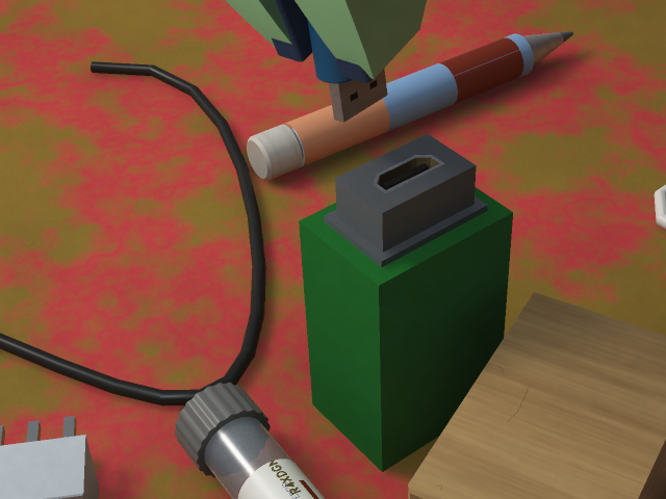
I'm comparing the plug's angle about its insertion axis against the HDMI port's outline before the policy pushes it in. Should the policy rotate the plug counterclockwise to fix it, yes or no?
No.
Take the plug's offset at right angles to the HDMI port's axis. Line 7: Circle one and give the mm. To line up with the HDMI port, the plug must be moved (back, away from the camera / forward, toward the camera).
Forward, toward the camera, 12.2 mm
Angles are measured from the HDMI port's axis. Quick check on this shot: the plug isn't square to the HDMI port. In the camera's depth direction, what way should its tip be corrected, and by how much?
Away from the camera, 7.3°
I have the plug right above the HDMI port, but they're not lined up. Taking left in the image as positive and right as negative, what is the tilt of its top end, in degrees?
5.7°
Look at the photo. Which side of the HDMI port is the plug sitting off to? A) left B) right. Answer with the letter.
A
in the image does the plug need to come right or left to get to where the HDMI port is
right
